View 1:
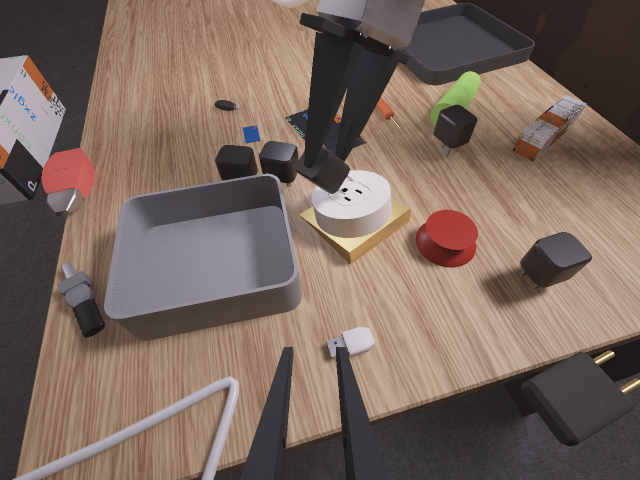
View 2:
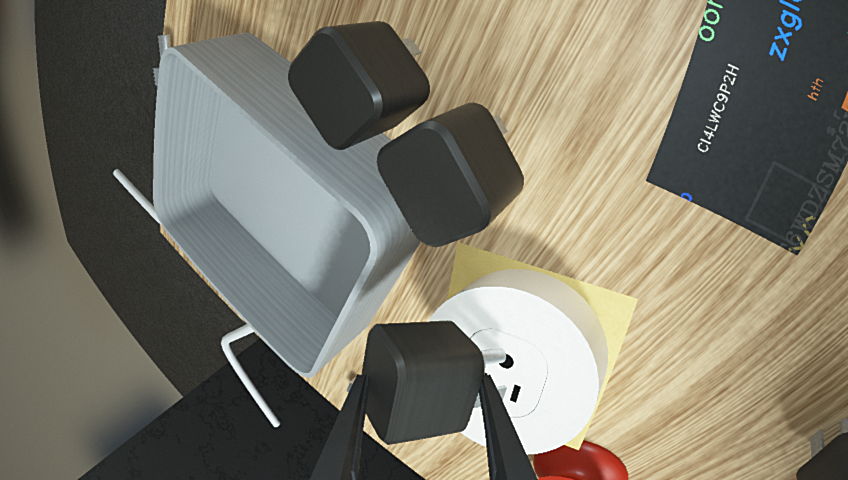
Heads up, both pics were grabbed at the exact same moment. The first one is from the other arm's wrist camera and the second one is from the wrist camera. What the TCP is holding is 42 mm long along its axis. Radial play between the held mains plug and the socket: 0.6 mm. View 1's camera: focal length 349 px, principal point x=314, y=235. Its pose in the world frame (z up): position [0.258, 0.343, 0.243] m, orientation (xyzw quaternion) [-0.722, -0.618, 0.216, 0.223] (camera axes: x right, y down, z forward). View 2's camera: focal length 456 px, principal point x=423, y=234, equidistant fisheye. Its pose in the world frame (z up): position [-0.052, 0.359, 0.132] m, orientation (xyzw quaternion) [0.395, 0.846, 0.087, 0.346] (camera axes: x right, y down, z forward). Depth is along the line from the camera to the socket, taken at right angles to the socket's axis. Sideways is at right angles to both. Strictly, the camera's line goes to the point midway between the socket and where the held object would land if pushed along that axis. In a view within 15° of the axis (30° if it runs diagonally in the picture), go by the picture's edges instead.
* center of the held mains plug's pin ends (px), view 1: x=343, y=184
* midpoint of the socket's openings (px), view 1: x=349, y=192
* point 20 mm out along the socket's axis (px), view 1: x=346, y=172
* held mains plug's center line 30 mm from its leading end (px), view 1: x=321, y=168
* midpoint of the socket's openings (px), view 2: x=501, y=375
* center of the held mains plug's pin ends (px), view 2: x=497, y=370
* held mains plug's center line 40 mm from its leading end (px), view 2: x=383, y=384
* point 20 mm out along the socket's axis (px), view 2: x=478, y=405
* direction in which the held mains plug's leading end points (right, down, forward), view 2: [0.88, 0.04, 0.46]
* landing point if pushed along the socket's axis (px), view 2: x=504, y=361
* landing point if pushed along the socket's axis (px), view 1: x=344, y=190

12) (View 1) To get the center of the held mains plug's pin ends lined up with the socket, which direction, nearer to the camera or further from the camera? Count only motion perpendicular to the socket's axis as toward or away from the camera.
nearer

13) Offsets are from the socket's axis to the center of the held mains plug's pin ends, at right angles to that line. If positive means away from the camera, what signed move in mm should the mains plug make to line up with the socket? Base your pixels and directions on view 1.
-4.2 mm

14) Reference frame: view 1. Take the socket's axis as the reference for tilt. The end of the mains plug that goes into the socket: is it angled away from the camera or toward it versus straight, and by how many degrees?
Away from the camera, 18.9°

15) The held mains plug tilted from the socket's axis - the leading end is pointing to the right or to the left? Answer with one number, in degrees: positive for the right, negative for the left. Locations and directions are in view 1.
29.5

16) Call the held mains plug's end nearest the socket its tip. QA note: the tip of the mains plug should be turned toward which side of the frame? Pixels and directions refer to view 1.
Left

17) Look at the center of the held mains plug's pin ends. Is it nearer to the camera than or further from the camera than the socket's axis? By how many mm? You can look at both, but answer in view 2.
nearer, 5.0 mm

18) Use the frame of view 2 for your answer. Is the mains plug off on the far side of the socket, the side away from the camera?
No
